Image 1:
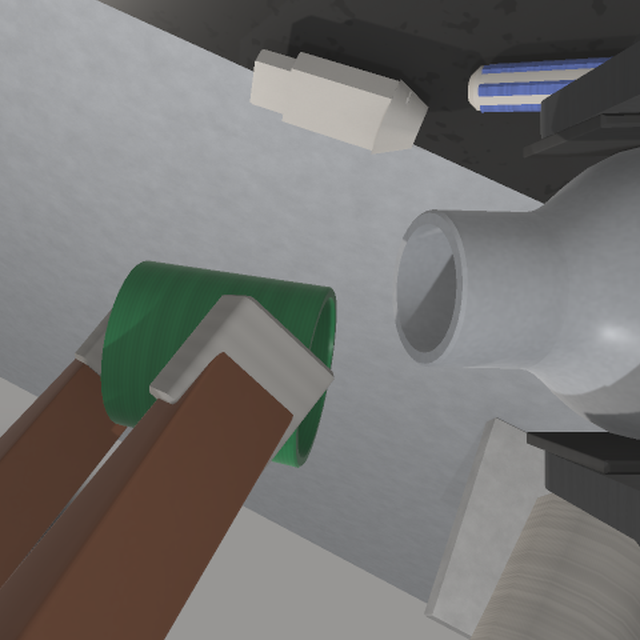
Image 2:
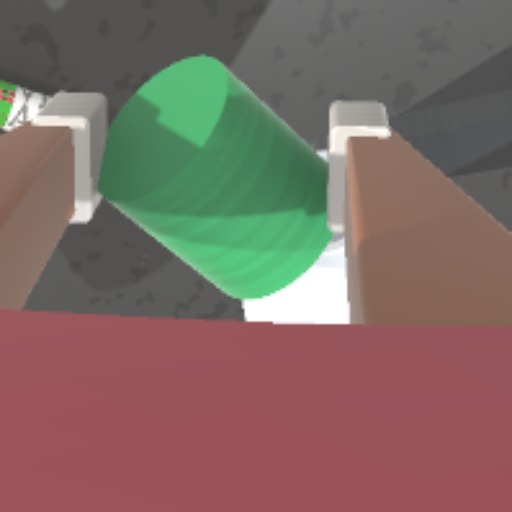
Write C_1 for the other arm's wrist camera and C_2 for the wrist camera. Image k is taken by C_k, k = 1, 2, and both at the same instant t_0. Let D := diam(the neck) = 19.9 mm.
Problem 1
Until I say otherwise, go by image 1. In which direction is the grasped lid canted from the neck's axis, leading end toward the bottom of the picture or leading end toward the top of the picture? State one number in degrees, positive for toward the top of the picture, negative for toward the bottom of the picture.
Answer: -9
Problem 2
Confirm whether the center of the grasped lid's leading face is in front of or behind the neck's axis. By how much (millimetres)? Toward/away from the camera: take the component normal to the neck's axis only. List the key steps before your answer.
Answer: Image 1: leading end at (317, 377), neck at (424, 288)
Image 2: leading end at (277, 229), neck at (319, 200)
Let g be the gap along the axis, d the offset away from image 1's camera, and s the offset downward in image 1
s ≈ 11.8 mm
In image 1 it looks 12.6 mm out along the axis: 0.9 g + 0.43 d - 0.03 s = 12.6
In image 2 it looks -7.0 mm across the axis (right is positive): -0.98 d - 0.21 s = -7.0
Solving: g = 12.2 mm, d = 4.6 mm
Answer: behind, 4.6 mm
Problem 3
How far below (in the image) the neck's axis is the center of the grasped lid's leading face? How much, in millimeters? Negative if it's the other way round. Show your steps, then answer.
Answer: Leading end at (317, 377), neck at (424, 288)
Gap along the axis ≈ 12.0 mm
Pushed straight on, it lands at (407, 379)
Its miss has a component of 91.3 px toward the bottom of the picture
Scale that way ≈ 7.71 px/mm
Offset = 91.3 / 7.71 = 11.8 mm
Answer: 11.8
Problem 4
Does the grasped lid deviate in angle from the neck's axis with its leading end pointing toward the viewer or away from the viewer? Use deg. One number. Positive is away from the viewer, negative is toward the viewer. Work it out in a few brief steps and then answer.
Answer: If it were straight, the grasped lid would be seen about 71° from end-on
It's seen about 98° from end-on
Its rear end leans 98 - 71 = 27° away from the viewer, so its leading end points toward the viewer
Answer: -27
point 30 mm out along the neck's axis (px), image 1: (189, 283)
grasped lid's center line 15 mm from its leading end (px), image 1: (208, 356)
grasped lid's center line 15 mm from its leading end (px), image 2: (211, 172)
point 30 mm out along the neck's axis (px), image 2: (283, 86)
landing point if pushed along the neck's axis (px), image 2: (293, 269)
